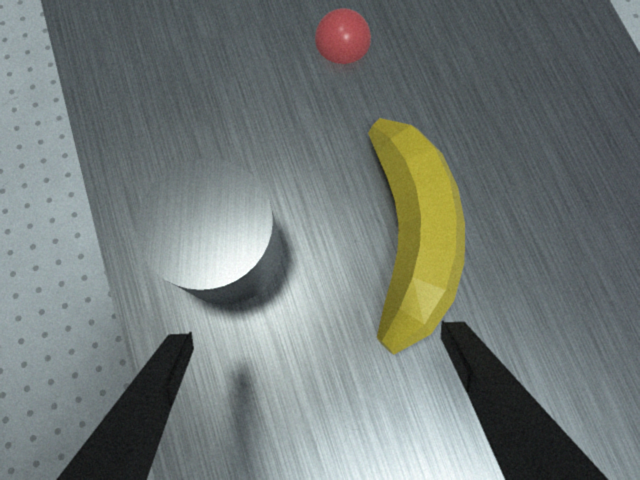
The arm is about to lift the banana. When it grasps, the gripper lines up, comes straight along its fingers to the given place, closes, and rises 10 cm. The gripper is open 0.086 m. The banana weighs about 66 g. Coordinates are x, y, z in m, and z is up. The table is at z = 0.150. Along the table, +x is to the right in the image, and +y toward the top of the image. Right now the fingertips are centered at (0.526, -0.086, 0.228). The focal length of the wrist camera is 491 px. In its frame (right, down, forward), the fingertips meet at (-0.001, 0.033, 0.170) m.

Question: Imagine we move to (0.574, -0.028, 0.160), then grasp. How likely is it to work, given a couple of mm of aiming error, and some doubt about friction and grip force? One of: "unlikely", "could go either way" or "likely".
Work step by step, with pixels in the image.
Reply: Open fingertips: (327, 231) and (494, 224)
Their height above the table: 0.010 m
Way in: clear.
The fingers overlap it by 0.025 m from their tips.
Width at the pads: 0.034 m
Once gripped, the pads press on it about 5° from head-on.
Weight: about 66 g
Center of mass: (420, 225)
The pads can hold that.
Answer: likely
